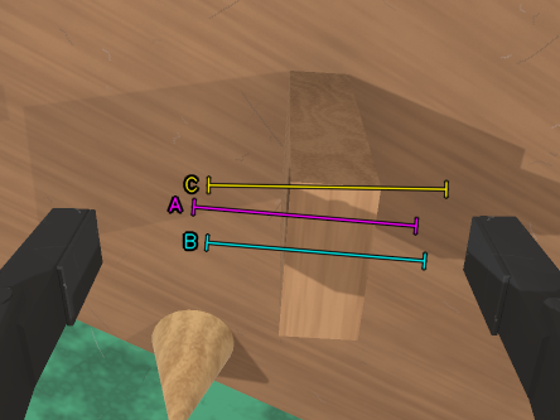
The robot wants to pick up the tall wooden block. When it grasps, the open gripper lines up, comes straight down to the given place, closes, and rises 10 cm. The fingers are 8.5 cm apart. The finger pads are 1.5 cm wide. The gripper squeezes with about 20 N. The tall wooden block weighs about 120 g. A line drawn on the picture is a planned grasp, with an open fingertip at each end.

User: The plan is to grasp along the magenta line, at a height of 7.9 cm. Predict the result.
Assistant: It's held firmly, and lifts cleanly.
